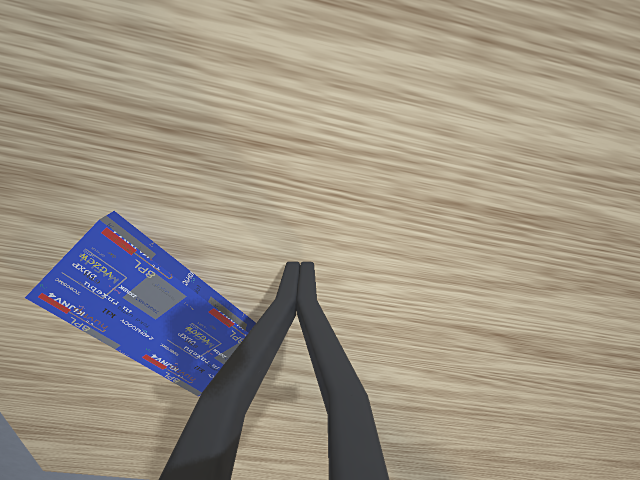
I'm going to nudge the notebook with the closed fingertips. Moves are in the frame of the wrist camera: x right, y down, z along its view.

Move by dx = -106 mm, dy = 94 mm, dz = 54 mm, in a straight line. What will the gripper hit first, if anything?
The notebook
